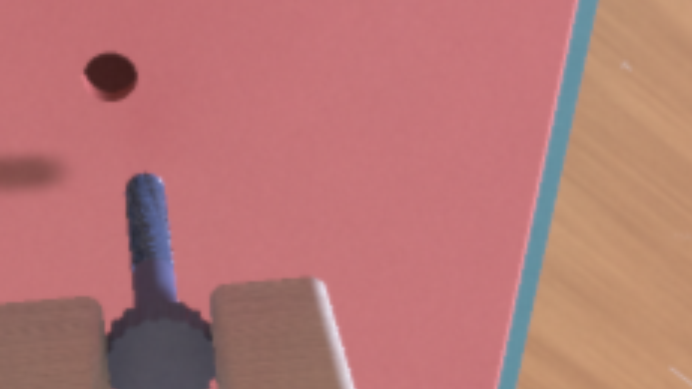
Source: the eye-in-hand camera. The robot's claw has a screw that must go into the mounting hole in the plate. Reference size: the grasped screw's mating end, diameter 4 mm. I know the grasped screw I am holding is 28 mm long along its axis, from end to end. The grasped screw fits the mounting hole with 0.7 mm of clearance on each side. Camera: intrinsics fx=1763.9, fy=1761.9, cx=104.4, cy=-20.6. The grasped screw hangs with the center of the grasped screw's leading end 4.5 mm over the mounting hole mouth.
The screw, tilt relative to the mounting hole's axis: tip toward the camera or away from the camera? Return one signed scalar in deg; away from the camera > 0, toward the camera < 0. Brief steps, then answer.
If it were straight, the screw would be seen about 29° from end-on
It's seen about 32° from end-on
Its tail end leans 32 - 29 = 3° away from the camera, so its tip points toward the camera
So: -3
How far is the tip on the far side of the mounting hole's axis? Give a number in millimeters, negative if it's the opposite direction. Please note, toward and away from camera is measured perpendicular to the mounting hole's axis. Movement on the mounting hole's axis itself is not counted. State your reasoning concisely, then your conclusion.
Tip at [144, 189], mounting hole at [110, 77]
Gap along the axis ≈ 4.5 mm
Pushed straight in, it lands at [144, 167]
Its miss has a component of 89.3 px away from the camera
Scale that way ≈ 9.05 px/mm
Offset = 89.3 / 9.05 = 9.9 mm
So: 9.9
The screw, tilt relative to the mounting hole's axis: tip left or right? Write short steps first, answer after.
Tip at [144, 189]
20 mm back along its center line: [156, 309]
If it were straight, that would be at [144, 300]
The difference has a component of 11.9 px right
At about 11.46 px/mm, that's 11.9 / 11.46 = 1.0 mm
Its tail end leans asin(1.0 / 20) = 3° that way, so its tip points left
So: left
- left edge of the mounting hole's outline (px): [83, 76]
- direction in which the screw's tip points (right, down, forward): [-0.03, -0.42, 0.91]
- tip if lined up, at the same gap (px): [109, 97]
